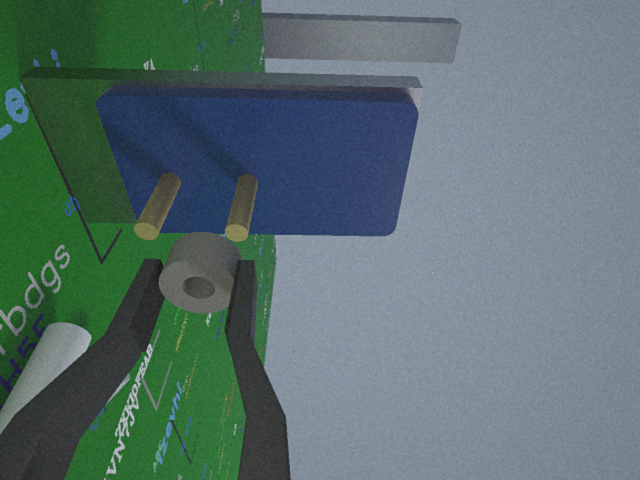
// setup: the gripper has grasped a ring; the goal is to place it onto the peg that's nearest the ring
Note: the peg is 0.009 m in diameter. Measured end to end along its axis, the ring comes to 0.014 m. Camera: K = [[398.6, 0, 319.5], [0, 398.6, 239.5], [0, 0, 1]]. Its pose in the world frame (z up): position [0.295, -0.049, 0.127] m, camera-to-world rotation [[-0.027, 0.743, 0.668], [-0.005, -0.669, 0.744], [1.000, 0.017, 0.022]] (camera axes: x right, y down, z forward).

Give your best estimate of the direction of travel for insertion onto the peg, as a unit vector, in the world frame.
[0.00, 1.00, 0.00]
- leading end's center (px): (206, 259)
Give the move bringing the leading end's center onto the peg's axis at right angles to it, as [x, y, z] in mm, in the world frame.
[1.5, 0.0, 8.0]
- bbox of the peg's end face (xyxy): [224, 224, 247, 241]
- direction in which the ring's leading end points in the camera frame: [-0.03, -0.63, 0.77]
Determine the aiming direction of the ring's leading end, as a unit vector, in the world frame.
[0.05, 1.00, -0.03]
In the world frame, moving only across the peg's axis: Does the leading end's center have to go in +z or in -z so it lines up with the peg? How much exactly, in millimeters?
+z, 8 mm
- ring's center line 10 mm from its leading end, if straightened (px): (200, 279)
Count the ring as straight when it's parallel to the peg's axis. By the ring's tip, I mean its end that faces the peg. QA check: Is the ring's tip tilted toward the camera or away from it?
The tip is tilted 3° away from the camera.
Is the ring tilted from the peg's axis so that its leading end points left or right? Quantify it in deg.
left, 1°
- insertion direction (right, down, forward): [-0.01, -0.67, 0.74]
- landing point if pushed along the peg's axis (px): (215, 229)
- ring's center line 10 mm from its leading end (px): (201, 278)
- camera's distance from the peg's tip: 16.0 cm
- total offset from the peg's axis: 8 mm
